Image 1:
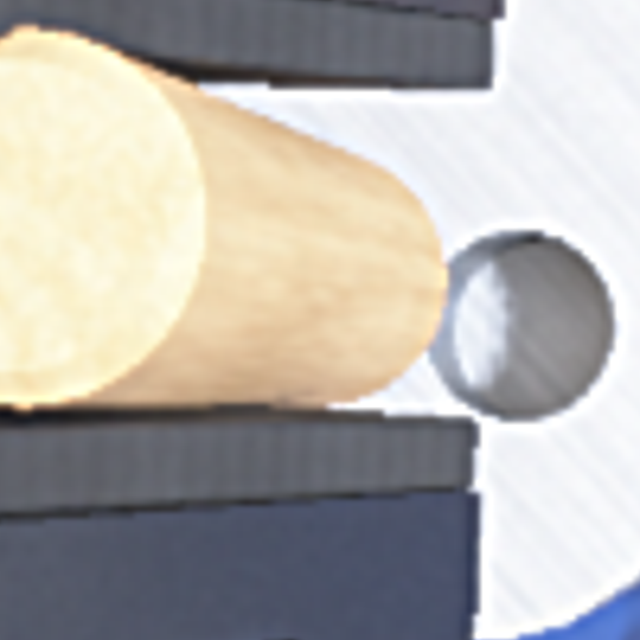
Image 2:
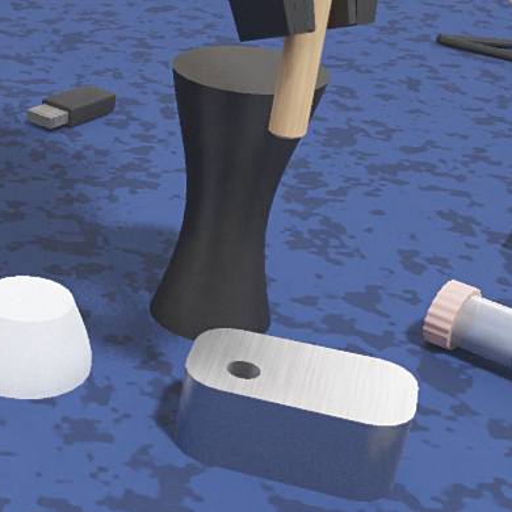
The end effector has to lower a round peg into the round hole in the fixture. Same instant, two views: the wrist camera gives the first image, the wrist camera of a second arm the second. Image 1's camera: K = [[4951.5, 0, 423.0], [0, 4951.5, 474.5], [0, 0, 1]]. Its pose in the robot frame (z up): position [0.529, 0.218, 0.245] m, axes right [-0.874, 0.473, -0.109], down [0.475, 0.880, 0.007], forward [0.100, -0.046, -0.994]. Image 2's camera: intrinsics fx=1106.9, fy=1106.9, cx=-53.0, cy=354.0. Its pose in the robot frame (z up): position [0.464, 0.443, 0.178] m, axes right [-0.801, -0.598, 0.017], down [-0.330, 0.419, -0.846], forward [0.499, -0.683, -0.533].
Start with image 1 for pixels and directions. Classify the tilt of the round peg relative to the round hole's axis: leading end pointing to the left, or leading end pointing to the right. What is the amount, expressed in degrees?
0°
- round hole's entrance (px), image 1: (519, 325)
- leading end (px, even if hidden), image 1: (320, 279)
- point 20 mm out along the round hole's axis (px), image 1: (475, 314)
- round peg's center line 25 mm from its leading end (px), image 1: (195, 253)
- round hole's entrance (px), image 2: (243, 369)
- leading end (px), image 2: (286, 133)
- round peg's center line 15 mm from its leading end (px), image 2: (298, 68)
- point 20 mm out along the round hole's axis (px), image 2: (256, 302)
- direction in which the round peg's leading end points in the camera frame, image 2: [-0.01, 0.85, 0.53]
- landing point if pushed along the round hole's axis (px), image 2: (242, 368)
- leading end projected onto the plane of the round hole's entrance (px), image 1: (506, 325)
